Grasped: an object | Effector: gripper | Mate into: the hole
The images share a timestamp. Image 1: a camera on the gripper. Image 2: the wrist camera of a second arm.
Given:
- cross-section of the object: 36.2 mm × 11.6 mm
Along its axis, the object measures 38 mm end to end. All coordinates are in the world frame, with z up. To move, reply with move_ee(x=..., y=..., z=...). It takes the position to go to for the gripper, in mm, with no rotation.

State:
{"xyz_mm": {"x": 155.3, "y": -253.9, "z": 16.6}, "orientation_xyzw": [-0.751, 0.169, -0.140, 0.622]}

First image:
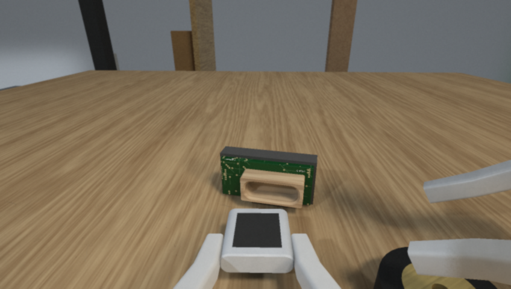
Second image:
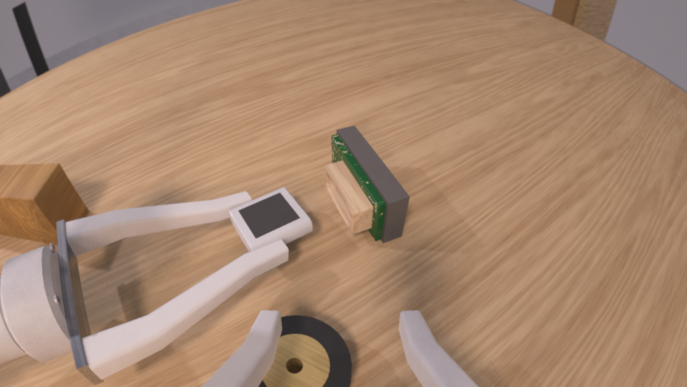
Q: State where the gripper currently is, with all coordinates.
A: {"x": 155.3, "y": -253.9, "z": 16.6}

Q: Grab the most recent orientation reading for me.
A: [-0.751, 0.169, -0.140, 0.622]

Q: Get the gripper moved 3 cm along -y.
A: move_ee(x=155.3, y=-283.9, z=16.6)
